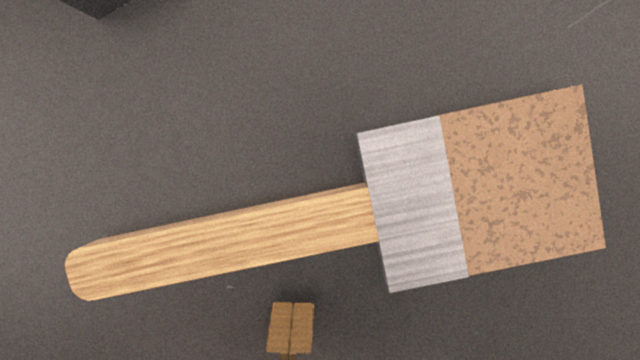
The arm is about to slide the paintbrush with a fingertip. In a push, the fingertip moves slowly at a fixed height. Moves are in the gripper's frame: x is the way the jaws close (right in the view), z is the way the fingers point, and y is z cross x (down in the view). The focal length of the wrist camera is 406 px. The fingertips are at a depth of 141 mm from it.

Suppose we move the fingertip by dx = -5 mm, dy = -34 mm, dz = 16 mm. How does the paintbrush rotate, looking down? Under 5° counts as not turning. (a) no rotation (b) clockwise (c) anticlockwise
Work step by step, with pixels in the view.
The push goes from (293, 312) to (279, 205).
In the view, it goes mostly up.
The center of mass is at (381, 208).
The push's line passes left of the center of mass.
Pushing up, left of the center of mass, turns it clockwise.
Answer: b

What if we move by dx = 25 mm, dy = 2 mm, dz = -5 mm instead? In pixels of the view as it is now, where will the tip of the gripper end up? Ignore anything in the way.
(365, 329)
